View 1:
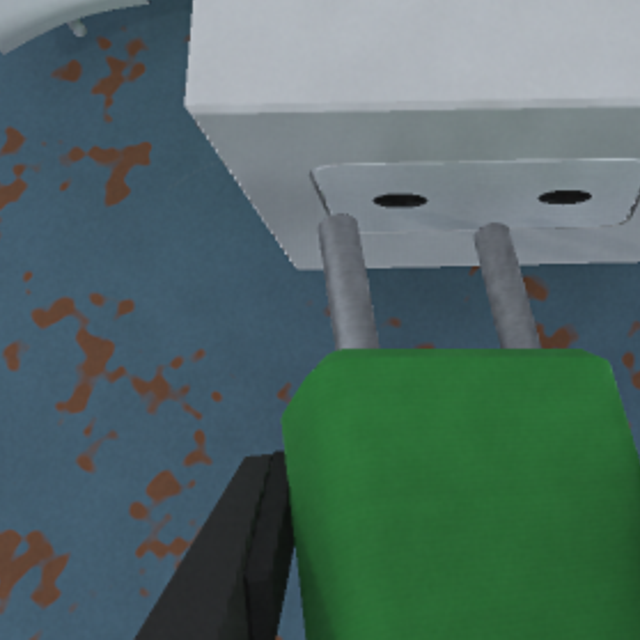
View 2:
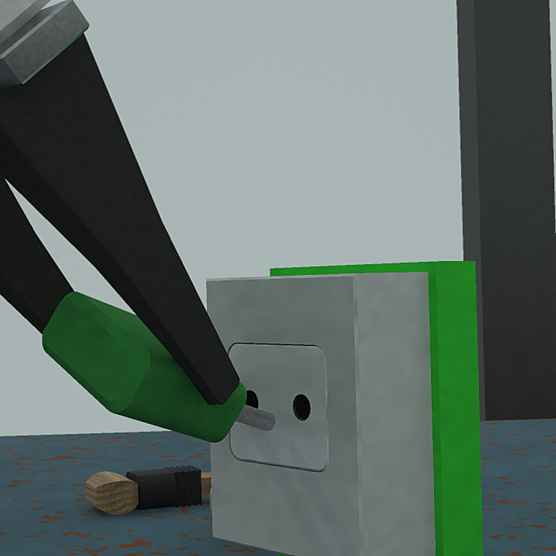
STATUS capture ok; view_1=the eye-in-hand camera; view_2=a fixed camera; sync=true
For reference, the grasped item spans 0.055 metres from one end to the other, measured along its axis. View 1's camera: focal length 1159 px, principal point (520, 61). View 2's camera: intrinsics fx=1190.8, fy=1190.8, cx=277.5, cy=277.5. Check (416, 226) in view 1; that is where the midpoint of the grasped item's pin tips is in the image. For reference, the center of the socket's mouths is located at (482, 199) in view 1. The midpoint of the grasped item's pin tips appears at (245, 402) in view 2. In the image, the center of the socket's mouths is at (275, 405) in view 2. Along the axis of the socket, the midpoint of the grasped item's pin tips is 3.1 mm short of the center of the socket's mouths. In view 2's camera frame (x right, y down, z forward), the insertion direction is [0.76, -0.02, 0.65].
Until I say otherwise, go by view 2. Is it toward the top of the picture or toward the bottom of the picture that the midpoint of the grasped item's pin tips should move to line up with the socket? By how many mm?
1 mm down
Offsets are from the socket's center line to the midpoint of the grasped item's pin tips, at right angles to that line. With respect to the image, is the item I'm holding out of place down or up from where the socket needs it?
up
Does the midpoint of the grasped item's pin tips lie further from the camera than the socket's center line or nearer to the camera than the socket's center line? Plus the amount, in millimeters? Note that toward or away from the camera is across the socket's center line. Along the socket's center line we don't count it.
8 mm further
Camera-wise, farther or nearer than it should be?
Farther
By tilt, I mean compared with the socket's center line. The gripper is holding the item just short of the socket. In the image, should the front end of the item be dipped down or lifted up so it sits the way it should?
up
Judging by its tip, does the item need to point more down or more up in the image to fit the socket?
up
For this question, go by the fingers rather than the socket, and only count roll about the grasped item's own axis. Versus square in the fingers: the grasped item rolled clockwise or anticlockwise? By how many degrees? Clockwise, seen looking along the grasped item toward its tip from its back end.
24 degrees clockwise
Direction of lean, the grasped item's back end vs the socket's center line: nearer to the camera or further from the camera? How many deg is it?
14 degrees nearer
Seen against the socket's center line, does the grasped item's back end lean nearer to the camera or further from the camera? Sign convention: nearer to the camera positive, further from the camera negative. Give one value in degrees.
+14
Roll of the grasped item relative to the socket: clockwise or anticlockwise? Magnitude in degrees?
26 degrees clockwise
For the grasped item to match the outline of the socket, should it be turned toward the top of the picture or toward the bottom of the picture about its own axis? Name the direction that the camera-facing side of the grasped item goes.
up
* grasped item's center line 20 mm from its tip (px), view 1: (450, 388)
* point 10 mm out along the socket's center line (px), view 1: (484, 285)
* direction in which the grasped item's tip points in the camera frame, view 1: [-0.23, -0.75, 0.62]
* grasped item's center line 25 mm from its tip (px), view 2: (179, 379)
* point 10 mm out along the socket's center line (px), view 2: (243, 408)
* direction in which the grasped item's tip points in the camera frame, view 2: [0.59, 0.29, 0.76]
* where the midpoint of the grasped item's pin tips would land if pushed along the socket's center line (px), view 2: (255, 401)
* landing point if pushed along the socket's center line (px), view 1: (416, 199)
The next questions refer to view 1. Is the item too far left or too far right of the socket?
left
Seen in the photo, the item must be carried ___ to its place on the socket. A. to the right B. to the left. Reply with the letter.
A
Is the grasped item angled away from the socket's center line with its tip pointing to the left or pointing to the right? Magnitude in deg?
11 degrees left
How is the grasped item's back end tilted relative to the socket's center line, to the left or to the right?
right
